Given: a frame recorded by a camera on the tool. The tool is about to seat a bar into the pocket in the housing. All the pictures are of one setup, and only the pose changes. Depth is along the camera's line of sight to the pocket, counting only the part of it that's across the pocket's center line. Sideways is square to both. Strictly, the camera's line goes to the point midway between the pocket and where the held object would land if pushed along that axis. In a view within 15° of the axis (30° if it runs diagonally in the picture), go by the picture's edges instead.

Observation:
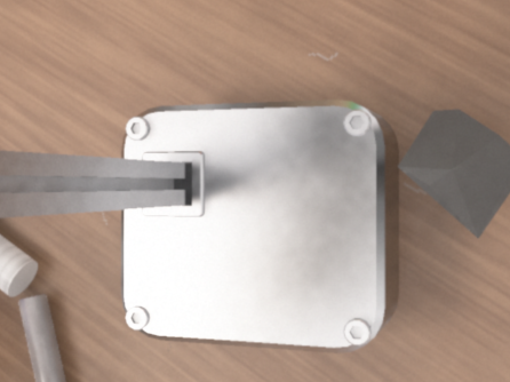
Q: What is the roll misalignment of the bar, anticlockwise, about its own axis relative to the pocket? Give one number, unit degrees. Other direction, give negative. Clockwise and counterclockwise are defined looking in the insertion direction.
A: 0
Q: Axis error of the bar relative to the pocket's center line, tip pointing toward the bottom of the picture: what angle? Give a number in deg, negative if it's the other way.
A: 0
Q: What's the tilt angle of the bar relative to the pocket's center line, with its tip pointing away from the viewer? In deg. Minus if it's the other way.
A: 0

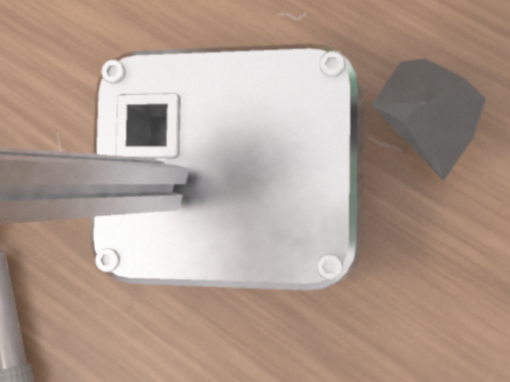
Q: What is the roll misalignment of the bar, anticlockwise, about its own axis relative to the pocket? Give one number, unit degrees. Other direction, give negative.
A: -15
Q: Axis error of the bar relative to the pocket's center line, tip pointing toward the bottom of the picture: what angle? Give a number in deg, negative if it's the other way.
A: -6
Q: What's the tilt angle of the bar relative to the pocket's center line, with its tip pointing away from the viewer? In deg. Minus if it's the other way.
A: -4

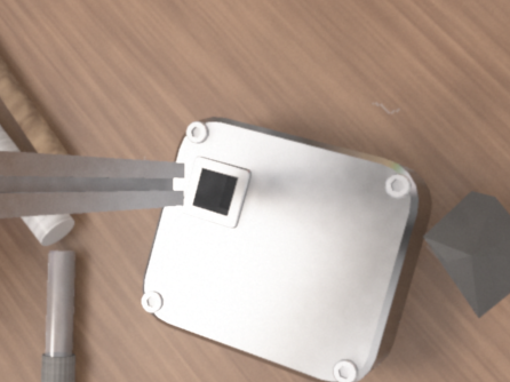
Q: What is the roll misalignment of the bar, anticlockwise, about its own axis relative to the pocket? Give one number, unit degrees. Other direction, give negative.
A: 14
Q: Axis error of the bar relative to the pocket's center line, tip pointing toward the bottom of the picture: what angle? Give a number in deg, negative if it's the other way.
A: -2
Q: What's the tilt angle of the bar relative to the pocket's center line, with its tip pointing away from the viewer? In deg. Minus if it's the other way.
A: 2

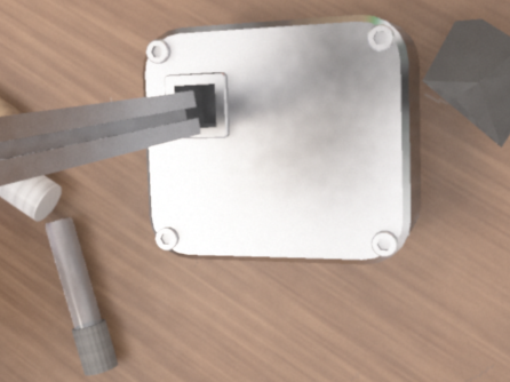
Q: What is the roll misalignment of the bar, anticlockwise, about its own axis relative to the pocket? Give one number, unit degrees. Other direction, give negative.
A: 8
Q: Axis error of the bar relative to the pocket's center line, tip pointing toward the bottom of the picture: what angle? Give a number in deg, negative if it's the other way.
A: -1
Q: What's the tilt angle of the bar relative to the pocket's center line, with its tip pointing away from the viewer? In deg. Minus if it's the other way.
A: -3

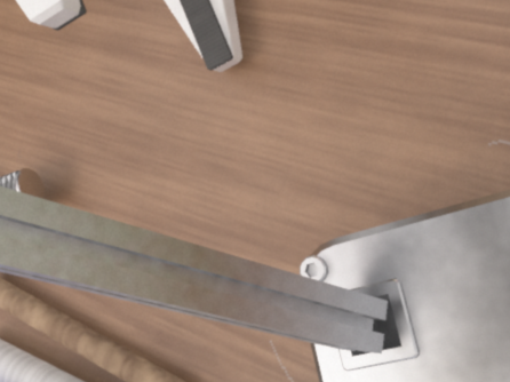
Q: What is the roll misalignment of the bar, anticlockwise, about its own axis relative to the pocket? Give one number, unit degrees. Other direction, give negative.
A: -16
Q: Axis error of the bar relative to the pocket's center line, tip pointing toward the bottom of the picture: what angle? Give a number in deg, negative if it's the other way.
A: 14
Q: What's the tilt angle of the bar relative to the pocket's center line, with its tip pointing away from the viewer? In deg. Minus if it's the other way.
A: -17

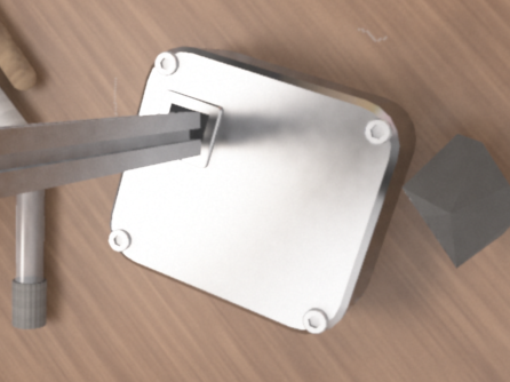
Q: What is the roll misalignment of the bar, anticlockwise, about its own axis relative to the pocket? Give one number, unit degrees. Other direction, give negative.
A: 19
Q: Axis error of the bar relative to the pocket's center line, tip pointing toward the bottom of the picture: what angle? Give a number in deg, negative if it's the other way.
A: 0
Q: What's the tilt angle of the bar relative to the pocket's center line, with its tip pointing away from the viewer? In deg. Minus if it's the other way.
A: 0

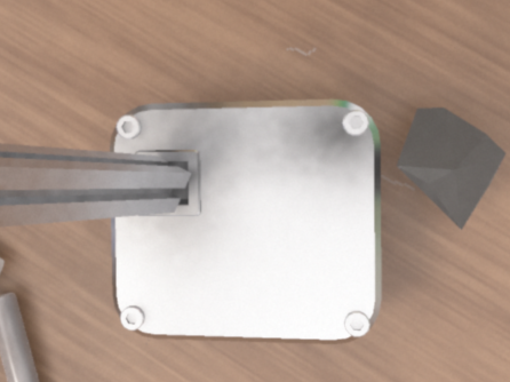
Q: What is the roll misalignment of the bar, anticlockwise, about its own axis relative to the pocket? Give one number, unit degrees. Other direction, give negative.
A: -25
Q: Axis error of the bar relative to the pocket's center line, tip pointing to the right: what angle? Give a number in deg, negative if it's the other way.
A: 11
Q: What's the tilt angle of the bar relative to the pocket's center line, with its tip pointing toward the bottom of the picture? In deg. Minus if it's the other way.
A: 3

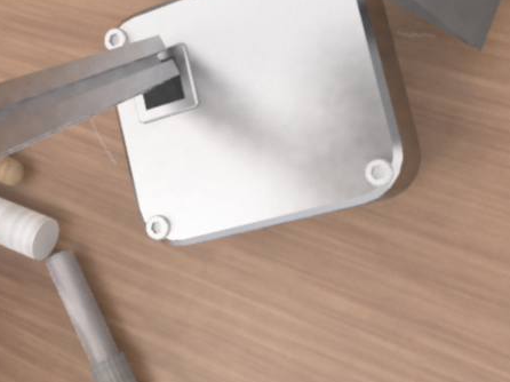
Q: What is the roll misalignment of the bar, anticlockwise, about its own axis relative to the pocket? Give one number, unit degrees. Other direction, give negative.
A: 10
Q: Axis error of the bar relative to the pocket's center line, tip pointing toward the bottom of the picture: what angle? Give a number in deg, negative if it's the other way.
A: -13
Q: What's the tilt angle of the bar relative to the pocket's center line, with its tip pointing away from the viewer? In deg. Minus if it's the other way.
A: 8
